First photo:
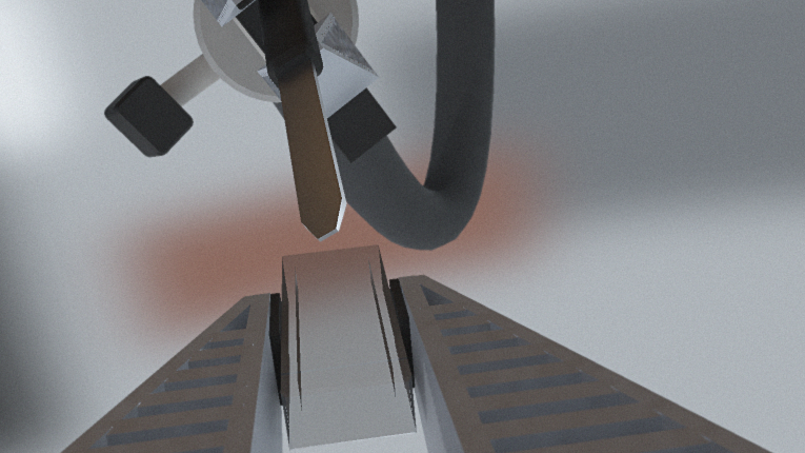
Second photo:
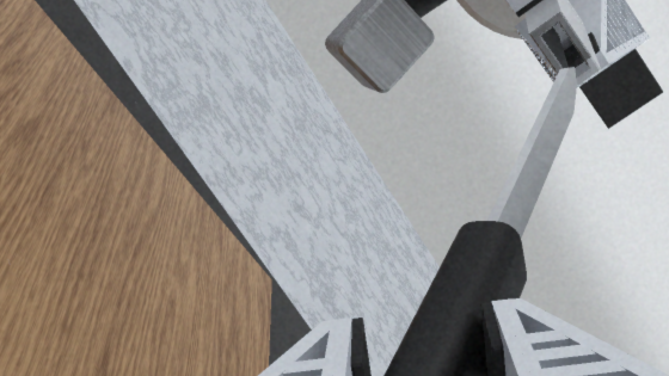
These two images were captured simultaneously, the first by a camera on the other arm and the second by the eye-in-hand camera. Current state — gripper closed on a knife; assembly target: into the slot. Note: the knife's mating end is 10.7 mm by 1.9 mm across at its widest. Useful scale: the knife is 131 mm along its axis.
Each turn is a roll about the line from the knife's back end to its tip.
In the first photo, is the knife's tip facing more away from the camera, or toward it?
toward

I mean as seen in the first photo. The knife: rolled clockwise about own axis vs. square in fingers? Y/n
yes

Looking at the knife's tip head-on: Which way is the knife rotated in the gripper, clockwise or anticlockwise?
clockwise

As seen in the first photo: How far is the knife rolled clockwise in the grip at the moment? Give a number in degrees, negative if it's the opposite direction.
6

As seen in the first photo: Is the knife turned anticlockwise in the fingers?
no
